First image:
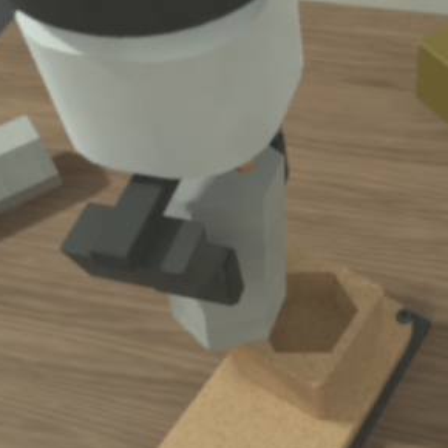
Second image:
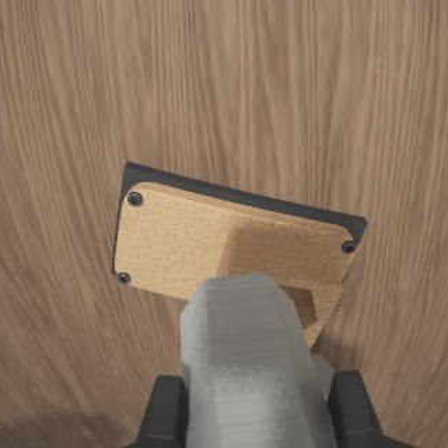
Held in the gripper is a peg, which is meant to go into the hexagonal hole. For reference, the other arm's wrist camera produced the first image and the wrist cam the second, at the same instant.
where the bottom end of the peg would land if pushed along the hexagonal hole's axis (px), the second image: (238, 276)
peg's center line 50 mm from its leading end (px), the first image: (220, 196)
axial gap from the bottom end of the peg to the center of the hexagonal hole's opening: 17.1 mm

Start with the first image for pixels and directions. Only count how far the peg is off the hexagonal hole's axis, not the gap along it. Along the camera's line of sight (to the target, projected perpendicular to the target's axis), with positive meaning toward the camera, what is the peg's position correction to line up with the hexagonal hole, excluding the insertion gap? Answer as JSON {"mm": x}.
{"mm": -1.4}

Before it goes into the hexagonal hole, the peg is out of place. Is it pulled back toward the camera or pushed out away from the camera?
Pulled back

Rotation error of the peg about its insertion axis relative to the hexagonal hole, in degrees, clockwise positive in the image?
-16.9

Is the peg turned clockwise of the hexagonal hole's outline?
No.
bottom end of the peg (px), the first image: (230, 304)
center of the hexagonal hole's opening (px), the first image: (305, 310)
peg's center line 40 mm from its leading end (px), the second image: (256, 414)

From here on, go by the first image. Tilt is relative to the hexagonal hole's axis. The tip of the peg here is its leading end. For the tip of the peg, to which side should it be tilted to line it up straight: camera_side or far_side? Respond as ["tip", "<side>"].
["tip", "far_side"]

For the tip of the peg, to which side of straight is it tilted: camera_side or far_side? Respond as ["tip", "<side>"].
["tip", "camera_side"]
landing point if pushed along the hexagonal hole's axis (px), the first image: (237, 330)
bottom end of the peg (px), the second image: (237, 309)
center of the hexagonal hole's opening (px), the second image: (273, 314)
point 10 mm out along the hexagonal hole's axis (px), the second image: (274, 333)
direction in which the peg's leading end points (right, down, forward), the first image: [-0.05, 0.75, 0.66]

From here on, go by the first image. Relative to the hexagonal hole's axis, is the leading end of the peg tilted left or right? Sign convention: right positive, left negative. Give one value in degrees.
-6.1

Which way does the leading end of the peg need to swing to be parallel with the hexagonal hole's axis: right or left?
right
